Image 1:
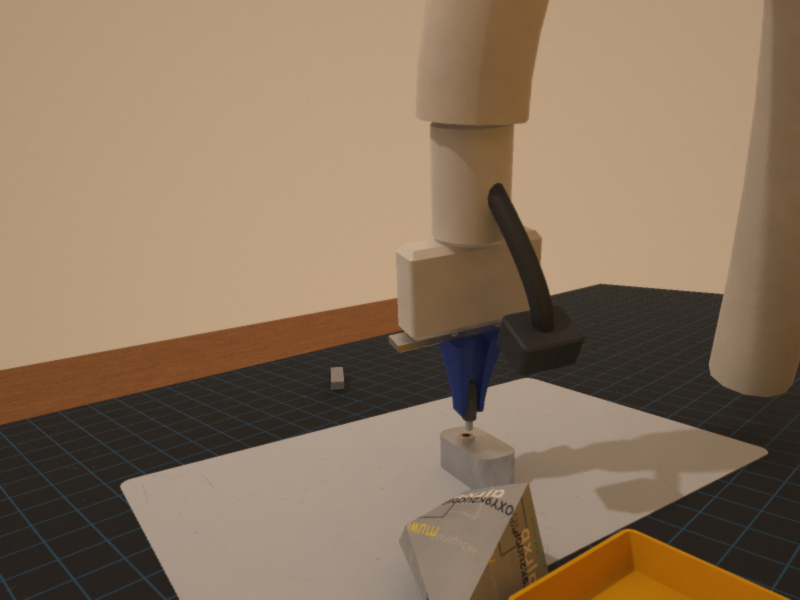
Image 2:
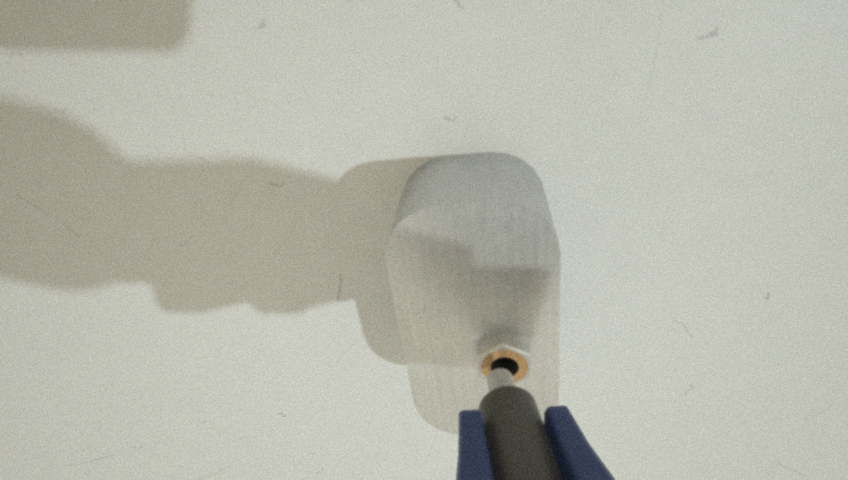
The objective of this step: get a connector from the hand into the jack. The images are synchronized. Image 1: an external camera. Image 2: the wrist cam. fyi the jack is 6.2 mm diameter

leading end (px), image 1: (469, 429)
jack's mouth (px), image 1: (466, 435)
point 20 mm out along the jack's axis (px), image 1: (466, 410)
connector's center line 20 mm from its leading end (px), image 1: (469, 407)
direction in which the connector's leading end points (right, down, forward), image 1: [0.04, 0.92, 0.40]
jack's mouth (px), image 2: (504, 367)
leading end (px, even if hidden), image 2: (499, 377)
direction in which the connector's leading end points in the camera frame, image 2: [0.00, -0.31, 0.95]
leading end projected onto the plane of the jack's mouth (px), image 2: (498, 359)
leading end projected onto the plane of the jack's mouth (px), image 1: (469, 435)

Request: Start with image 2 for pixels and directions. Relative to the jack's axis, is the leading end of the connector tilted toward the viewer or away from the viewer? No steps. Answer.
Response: away

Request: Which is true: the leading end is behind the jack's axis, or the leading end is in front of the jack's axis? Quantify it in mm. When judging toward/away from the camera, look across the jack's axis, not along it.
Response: 2.3 mm in front

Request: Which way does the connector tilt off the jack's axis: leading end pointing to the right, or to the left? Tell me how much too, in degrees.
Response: 6.4 degrees left
